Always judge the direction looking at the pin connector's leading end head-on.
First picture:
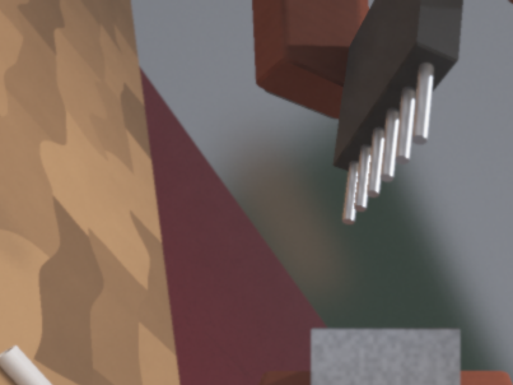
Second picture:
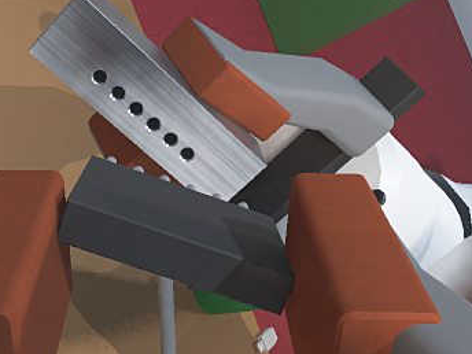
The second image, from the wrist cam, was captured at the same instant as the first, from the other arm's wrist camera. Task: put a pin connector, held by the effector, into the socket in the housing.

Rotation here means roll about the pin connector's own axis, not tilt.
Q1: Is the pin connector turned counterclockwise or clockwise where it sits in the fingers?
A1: counterclockwise
